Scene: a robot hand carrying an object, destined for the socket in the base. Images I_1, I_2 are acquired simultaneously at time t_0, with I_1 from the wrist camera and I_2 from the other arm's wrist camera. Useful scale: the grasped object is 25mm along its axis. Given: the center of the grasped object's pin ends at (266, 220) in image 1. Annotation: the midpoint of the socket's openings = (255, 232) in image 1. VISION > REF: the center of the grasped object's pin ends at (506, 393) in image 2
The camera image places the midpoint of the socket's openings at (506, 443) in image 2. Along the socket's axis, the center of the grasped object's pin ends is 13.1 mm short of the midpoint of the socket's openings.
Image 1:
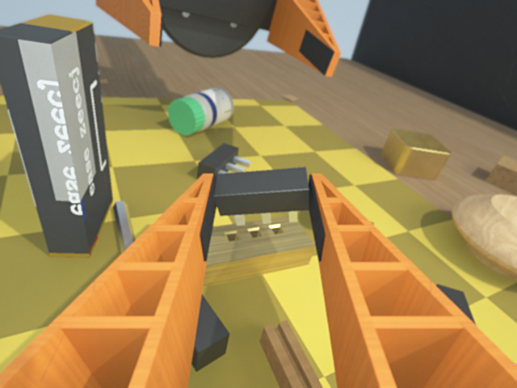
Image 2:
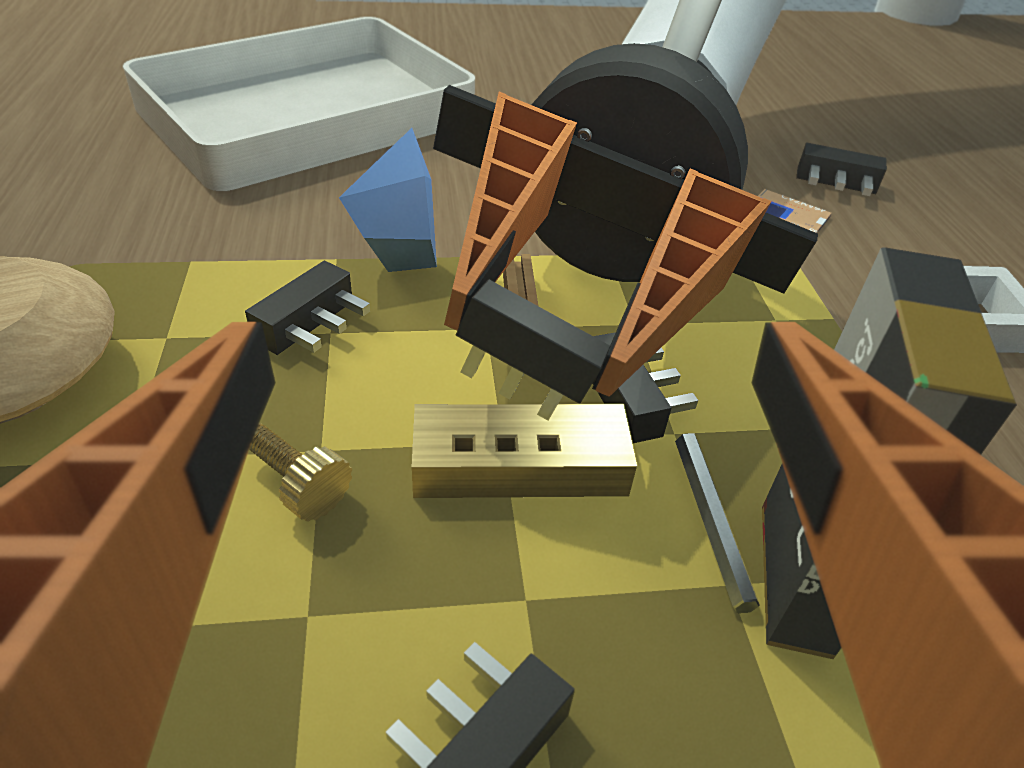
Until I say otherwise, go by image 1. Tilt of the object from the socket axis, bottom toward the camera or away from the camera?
Away

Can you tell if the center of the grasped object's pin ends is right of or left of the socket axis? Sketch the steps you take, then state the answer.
Bottom at (266, 220), socket at (255, 232)
Gap along the axis ≈ 13.1 mm
Pushed straight in, it lands at (261, 241)
Its miss has a component of 8.0 px right
Scale that way ≈ 2.06 px/mm
Offset = 8.0 / 2.06 = 3.9 mm
Answer: Right

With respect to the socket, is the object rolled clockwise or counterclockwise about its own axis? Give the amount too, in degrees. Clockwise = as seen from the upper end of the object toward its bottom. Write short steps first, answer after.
Across its bottom, its midline runs from (237, 222) to (297, 218)
Matched to the socket, that would run from (238, 231) to (294, 209)
So it's rolled about 23° clockwise
Answer: 23° clockwise

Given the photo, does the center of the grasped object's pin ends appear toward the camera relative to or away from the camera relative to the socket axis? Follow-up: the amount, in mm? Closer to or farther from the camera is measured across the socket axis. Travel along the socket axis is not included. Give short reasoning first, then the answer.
Image 1: bottom at (266, 220), socket at (255, 232)
Image 2: bottom at (506, 393), socket at (506, 443)
Let g be the gap along the axis, d the offset away from image 1's camera, and s the offset to the right in image 1
s ≈ 3.9 mm
In image 1 it looks 6.4 mm out along the axis: 0.76 g + 0.65 d - 0.01 s = 6.4
In image 2 it looks 13.6 mm out along the axis: 0.67 g - 0.67 d + 0.31 s = 13.6
Solving: g = 13.1 mm, d = -5.4 mm
Answer: 5.4 mm toward
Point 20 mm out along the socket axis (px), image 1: (262, 200)
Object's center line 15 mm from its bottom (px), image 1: (263, 198)
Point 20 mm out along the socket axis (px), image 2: (510, 392)
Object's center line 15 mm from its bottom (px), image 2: (527, 352)
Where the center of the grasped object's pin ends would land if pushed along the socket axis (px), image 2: (503, 425)

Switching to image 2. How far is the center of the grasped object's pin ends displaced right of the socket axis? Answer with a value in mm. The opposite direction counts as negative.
-1.2
